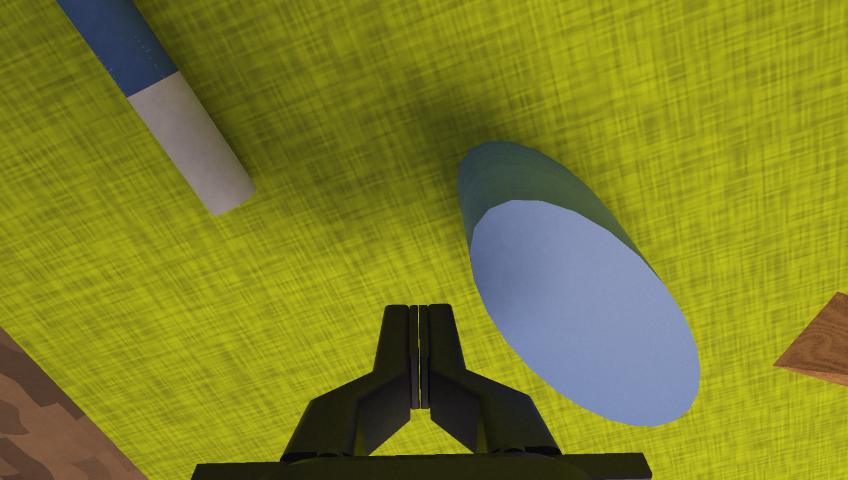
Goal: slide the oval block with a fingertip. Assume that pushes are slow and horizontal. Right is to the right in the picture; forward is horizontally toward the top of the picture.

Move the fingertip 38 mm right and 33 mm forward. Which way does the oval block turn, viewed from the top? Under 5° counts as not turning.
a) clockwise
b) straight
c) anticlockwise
a

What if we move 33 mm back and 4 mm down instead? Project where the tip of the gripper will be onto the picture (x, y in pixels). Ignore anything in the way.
(419, 401)

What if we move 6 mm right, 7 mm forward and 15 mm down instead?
(438, 281)
